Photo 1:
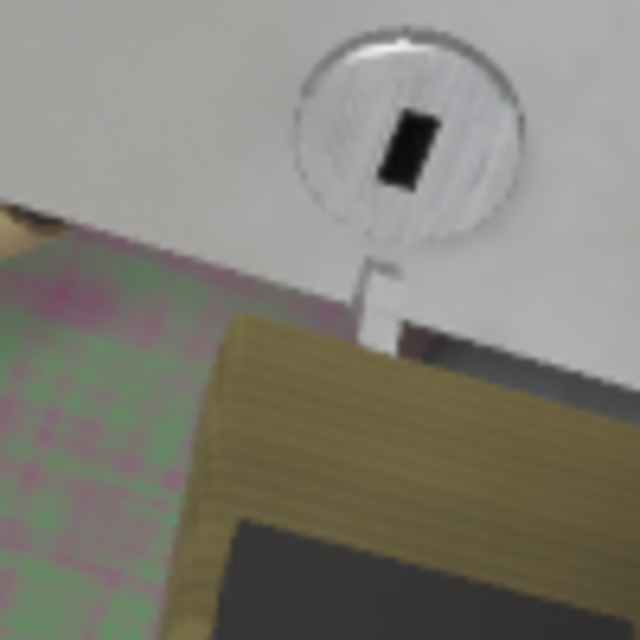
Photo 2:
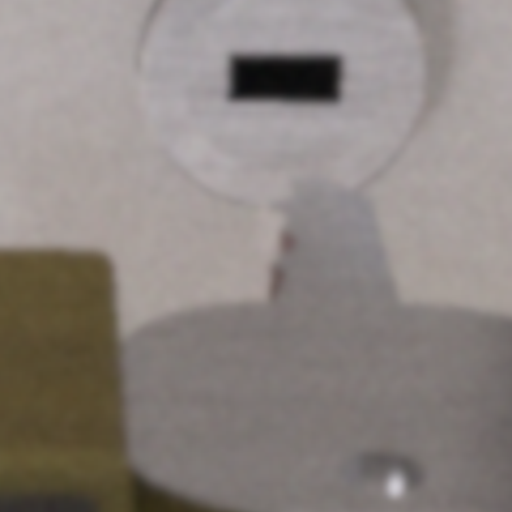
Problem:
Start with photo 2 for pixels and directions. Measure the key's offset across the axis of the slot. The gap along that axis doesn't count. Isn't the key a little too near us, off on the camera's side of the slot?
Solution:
No
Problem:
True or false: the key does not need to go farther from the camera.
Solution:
True
